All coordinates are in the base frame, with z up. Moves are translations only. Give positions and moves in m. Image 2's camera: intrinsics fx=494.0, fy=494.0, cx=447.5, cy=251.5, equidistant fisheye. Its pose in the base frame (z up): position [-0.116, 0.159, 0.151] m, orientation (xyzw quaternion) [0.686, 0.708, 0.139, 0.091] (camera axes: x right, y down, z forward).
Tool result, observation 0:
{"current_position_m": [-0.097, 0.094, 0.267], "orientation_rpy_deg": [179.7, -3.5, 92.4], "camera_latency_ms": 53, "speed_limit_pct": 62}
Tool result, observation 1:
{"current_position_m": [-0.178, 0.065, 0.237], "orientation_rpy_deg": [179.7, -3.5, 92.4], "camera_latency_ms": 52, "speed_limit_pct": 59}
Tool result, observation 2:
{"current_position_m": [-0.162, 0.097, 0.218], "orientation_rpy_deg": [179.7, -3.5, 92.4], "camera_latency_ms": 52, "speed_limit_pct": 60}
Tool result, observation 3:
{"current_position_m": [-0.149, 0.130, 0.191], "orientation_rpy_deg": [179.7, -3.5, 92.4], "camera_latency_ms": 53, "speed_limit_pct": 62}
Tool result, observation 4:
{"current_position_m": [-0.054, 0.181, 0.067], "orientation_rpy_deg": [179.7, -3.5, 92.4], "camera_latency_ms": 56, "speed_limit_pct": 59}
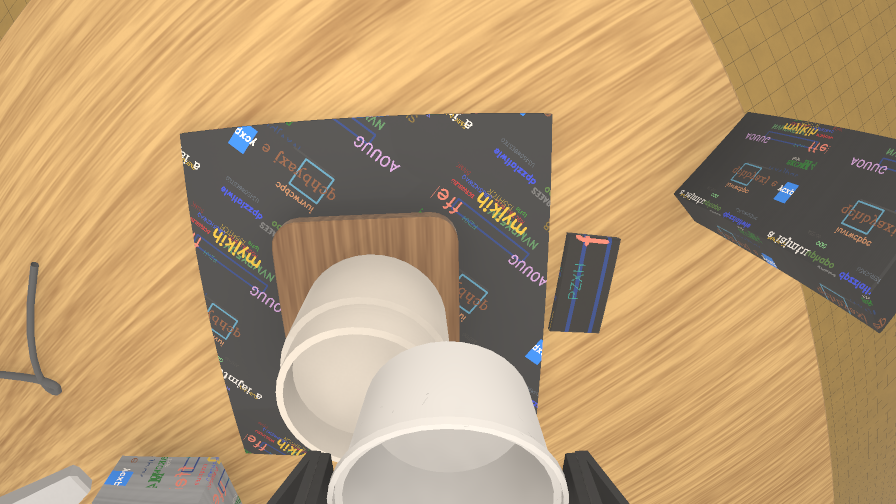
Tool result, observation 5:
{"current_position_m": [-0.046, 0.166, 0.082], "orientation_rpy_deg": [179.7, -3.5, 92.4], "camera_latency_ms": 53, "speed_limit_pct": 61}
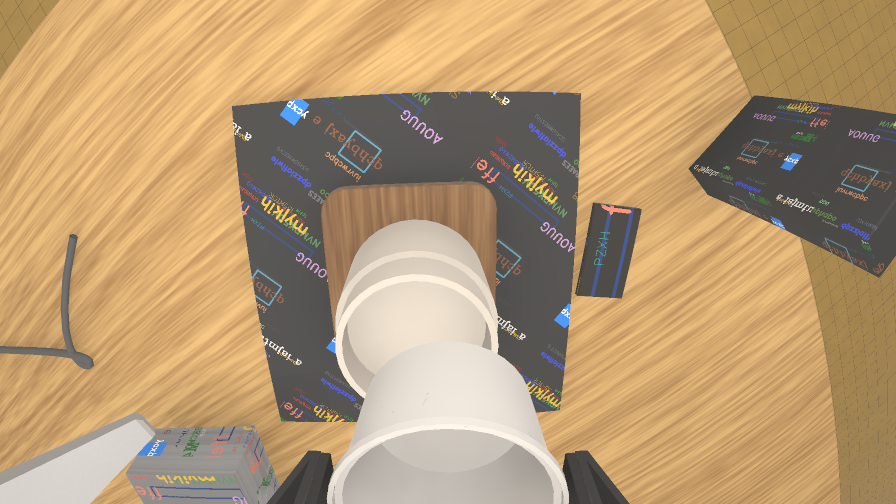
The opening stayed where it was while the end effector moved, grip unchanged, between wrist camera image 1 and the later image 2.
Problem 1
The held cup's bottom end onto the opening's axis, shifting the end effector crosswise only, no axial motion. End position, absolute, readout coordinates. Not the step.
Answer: [-0.045, 0.159, 0.082]
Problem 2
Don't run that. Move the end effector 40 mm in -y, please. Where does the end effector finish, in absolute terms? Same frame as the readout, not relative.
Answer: [-0.046, 0.126, 0.082]
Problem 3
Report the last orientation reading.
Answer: [179.7, -3.5, 92.4]
